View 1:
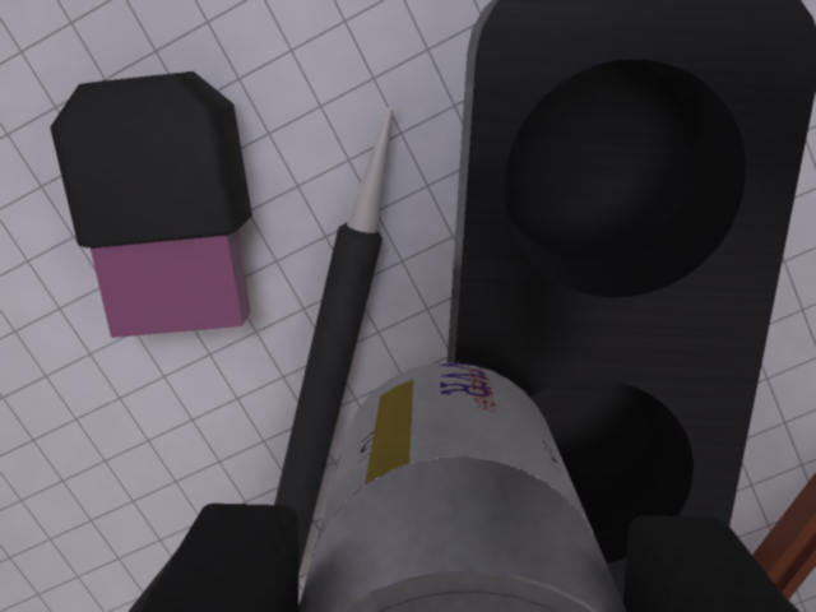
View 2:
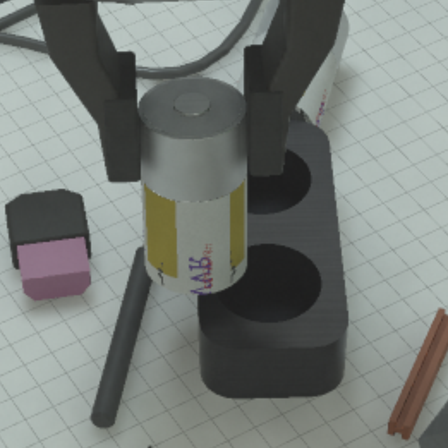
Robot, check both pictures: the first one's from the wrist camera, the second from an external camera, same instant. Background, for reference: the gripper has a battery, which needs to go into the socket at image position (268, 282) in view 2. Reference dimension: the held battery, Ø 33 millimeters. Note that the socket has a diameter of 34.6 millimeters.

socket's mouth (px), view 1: (586, 476)
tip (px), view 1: (447, 464)
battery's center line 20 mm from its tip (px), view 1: (451, 524)
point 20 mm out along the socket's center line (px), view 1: (613, 550)
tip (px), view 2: (196, 262)
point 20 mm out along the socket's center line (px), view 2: (269, 239)
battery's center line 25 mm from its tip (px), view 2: (194, 201)
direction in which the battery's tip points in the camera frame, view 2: [0.04, 0.75, 0.66]
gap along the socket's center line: 0.60 cm
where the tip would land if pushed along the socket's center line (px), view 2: (196, 274)
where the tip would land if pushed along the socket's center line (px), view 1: (446, 446)
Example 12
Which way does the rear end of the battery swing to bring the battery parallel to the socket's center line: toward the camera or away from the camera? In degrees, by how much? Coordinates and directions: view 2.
6.9° toward
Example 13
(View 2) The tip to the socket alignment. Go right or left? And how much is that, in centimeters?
2.32 cm right
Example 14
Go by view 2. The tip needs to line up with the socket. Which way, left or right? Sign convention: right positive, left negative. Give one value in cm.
2.32
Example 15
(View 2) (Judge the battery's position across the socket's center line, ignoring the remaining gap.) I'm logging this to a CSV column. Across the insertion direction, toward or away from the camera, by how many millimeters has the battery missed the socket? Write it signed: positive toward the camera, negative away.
-3.3
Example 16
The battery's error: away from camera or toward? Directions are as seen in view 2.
Away from the camera.
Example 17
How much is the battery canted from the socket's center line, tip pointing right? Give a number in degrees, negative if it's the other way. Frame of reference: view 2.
0.6
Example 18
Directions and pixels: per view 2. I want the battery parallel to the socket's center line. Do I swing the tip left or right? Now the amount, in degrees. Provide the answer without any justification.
0.6° left
